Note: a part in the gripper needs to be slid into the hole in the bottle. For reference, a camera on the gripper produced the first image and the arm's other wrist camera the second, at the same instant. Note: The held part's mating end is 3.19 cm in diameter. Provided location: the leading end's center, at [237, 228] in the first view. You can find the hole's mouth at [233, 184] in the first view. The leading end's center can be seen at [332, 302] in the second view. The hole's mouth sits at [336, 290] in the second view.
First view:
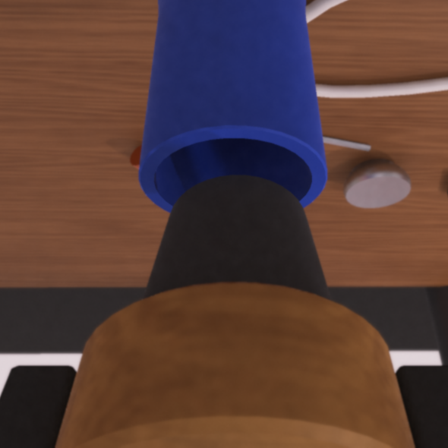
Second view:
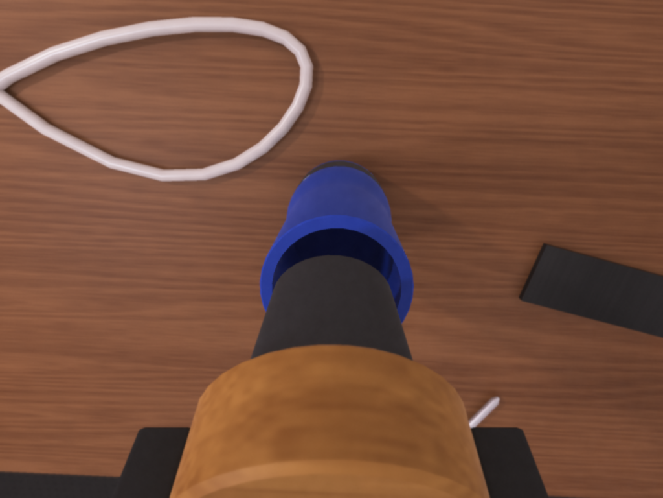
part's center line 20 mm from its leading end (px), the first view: [237, 316]
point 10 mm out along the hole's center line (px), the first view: [233, 228]
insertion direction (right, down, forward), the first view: [-0.02, -0.83, 0.56]
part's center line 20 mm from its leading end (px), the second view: [331, 377]
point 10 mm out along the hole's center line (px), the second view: [335, 308]
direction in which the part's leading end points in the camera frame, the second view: [0.00, -0.61, 0.80]
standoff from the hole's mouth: 9 mm
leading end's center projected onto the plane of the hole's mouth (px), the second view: [333, 286]
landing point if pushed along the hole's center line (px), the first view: [237, 187]
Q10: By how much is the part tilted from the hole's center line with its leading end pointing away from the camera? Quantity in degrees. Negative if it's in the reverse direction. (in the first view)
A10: +19
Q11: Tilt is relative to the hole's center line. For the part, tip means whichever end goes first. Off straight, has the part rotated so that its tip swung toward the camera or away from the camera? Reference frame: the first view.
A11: Away from the camera
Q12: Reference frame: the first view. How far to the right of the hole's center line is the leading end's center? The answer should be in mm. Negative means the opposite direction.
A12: +1
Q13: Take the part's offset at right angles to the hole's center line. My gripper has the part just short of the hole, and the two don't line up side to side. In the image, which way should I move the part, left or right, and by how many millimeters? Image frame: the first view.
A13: Left, 1 mm
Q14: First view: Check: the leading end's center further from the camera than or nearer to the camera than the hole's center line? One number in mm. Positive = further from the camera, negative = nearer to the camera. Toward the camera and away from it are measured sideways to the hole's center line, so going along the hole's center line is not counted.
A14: +1
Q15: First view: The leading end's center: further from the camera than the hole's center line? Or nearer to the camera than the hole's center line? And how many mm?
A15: further, 1 mm
